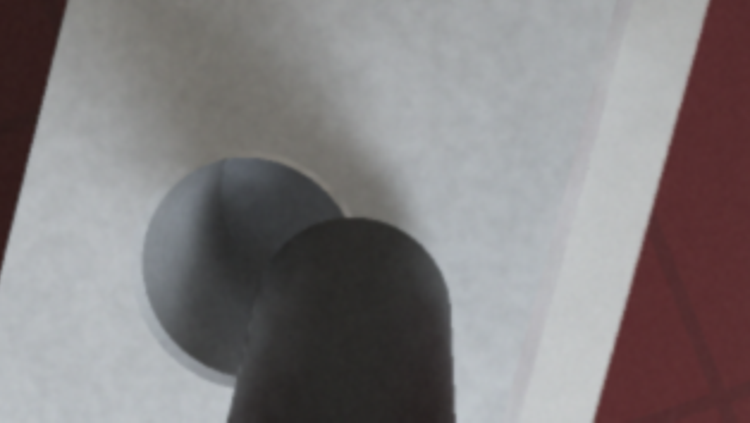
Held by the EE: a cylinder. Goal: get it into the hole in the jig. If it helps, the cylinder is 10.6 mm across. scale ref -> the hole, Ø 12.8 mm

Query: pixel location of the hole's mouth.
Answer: x=248, y=270

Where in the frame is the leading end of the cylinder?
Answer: x=353, y=313

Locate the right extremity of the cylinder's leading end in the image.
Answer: x=451, y=314

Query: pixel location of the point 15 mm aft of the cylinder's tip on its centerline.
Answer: x=344, y=399

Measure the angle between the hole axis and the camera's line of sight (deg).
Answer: 19 degrees

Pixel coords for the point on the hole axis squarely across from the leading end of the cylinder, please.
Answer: x=220, y=300

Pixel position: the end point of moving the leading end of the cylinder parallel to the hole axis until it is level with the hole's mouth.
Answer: x=375, y=283

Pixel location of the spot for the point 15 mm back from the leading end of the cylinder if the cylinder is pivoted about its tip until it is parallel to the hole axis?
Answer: x=293, y=396

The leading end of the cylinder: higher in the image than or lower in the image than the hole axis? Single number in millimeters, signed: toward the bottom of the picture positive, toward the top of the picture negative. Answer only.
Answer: 0

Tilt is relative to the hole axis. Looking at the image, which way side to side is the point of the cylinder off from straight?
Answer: Left

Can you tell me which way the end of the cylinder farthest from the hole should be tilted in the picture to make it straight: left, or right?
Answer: Left
